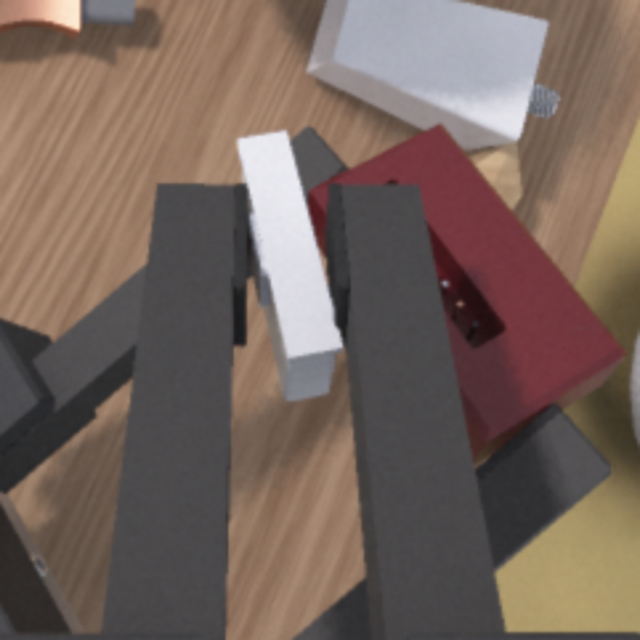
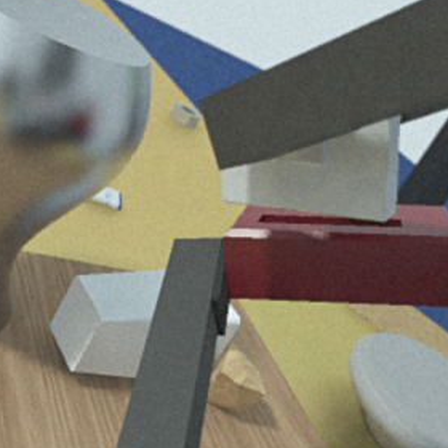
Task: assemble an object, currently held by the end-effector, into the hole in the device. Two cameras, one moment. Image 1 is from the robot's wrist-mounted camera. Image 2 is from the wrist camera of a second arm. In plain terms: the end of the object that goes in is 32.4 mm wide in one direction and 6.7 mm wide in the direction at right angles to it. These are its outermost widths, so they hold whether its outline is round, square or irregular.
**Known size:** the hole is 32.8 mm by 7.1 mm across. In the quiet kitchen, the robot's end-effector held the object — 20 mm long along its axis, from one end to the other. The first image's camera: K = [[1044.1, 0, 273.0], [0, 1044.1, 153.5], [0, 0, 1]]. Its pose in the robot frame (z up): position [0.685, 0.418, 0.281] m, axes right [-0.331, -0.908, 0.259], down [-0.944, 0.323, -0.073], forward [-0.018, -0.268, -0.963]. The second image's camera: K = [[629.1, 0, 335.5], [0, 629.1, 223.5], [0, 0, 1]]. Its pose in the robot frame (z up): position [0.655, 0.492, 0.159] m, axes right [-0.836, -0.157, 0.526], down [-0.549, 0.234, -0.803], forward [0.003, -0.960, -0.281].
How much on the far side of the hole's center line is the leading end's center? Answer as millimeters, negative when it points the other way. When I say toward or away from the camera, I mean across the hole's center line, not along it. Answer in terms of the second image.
-27.3

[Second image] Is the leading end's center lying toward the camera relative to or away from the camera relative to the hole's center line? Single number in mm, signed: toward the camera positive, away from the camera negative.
27.3

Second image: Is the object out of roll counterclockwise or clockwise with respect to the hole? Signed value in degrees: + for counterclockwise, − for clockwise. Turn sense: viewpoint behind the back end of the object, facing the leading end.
-19

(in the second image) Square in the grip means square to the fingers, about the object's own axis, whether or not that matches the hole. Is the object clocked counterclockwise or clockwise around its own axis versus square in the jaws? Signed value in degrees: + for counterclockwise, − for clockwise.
12

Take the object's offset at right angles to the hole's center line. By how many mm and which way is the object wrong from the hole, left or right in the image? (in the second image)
4.9 mm left
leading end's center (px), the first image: (283, 297)
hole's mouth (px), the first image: (432, 260)
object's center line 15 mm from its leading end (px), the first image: (286, 253)
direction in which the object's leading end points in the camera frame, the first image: [-0.02, 0.53, 0.85]
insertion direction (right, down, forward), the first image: [-0.02, 0.53, 0.85]
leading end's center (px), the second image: (306, 207)
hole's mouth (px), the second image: (330, 220)
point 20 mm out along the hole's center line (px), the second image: (332, 134)
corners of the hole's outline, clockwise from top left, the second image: (262, 214), (401, 219), (402, 227), (257, 222)
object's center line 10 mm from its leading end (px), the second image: (307, 153)
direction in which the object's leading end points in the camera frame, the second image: [-0.02, 0.96, 0.28]
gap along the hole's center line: 10.3 mm
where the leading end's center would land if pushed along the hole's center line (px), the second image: (306, 260)
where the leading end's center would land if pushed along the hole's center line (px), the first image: (281, 324)
